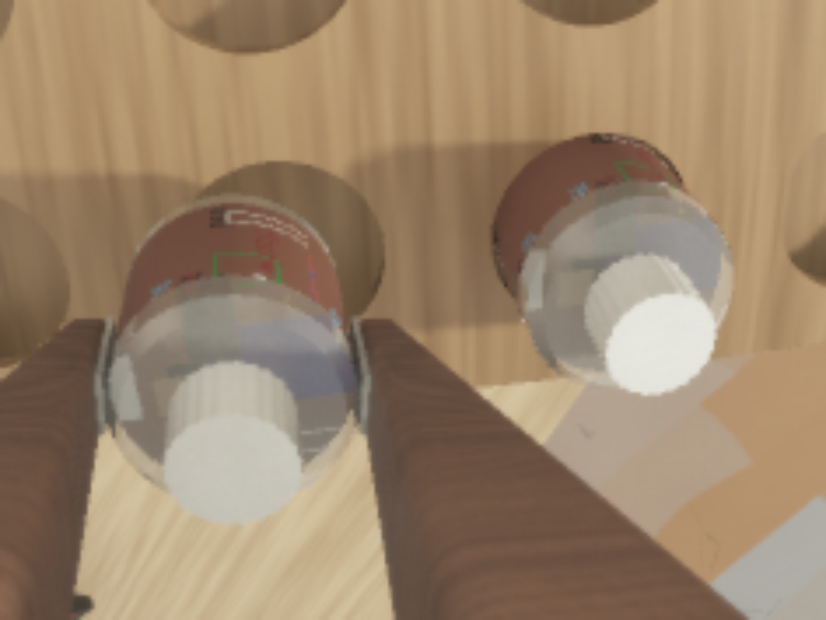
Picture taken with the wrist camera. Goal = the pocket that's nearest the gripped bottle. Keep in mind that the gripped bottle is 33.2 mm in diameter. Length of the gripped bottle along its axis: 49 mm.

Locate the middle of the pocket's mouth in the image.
(278, 260)
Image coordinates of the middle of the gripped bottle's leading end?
(232, 286)
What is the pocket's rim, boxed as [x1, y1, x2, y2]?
[171, 161, 384, 351]
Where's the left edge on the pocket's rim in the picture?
(171, 257)
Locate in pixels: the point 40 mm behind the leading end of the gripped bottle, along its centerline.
(232, 427)
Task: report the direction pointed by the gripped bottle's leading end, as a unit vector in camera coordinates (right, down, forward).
[0.00, -0.33, 0.94]
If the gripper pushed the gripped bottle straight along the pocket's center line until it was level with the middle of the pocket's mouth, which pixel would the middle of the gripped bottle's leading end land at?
(234, 263)
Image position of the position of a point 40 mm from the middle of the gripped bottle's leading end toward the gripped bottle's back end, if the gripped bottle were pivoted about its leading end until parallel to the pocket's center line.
(222, 436)
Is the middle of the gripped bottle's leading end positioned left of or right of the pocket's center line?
Left
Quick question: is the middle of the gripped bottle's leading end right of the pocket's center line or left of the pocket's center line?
Left
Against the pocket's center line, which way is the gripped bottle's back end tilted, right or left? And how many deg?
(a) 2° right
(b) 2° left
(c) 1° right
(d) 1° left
a
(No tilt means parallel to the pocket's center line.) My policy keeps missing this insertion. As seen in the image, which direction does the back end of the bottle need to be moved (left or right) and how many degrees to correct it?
Left, 2 degrees
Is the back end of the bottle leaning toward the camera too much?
Yes
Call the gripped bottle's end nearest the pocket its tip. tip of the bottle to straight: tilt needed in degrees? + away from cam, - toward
-2°
